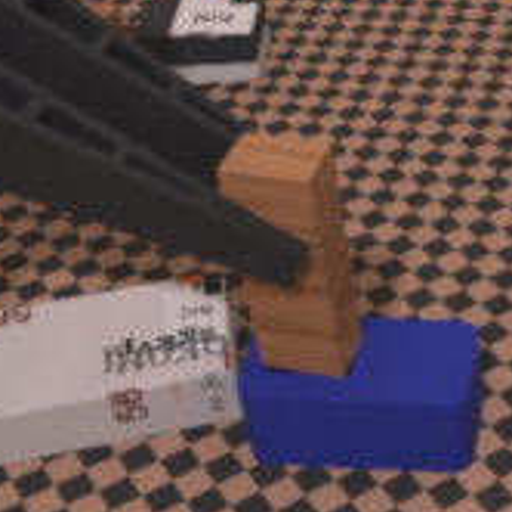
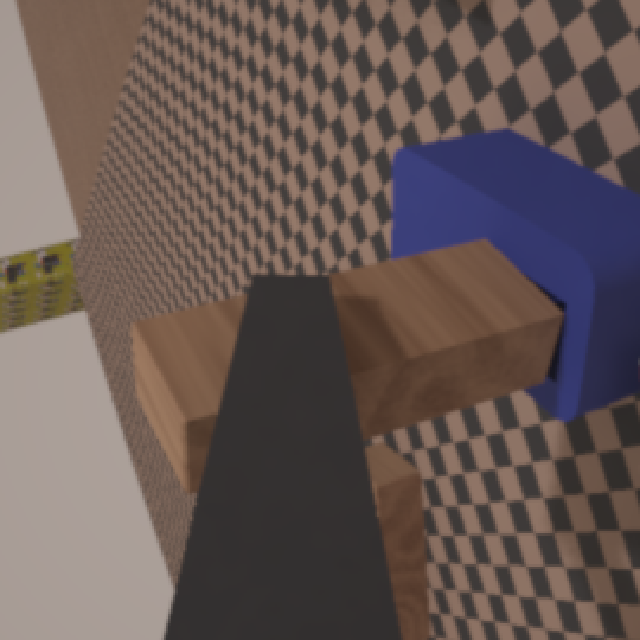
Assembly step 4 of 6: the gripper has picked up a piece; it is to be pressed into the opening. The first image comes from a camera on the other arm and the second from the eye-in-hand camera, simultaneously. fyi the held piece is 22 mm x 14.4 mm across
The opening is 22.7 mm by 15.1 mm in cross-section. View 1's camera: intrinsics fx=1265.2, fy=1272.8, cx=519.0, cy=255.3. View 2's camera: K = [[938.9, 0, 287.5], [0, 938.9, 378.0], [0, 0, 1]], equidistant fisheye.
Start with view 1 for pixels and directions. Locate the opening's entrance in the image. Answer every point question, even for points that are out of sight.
(313, 351)
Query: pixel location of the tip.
(313, 353)
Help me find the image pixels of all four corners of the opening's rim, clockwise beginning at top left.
(277, 330), (361, 333), (350, 374), (263, 370)
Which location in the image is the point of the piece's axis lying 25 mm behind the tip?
(298, 280)
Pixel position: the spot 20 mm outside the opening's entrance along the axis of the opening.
(302, 293)
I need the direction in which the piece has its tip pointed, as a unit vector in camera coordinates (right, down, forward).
[0.03, 0.76, 0.65]
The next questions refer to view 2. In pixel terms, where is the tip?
(517, 308)
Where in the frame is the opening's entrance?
(519, 313)
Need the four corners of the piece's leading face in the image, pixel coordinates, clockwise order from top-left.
(489, 242), (563, 314), (544, 377), (475, 304)
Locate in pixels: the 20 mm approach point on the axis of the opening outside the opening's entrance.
(418, 343)
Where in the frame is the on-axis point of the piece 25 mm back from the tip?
(388, 344)
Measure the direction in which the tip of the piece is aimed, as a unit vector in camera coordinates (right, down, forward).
[0.91, -0.25, 0.34]
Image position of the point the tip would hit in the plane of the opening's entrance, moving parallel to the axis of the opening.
(518, 308)
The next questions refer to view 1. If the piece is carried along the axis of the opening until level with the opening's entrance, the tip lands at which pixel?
(313, 354)
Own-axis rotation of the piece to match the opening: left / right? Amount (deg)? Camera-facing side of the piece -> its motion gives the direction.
10° right
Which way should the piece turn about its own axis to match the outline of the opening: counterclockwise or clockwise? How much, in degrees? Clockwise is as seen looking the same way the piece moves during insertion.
10° counterclockwise
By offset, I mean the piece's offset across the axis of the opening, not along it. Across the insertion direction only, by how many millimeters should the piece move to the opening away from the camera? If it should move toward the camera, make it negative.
+0.8 mm
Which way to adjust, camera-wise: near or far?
Far.
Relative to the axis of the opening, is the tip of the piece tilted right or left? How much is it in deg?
0°
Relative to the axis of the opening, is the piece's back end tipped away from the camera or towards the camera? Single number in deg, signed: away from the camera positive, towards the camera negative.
-1
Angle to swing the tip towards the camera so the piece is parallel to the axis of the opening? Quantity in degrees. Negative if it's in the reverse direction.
1
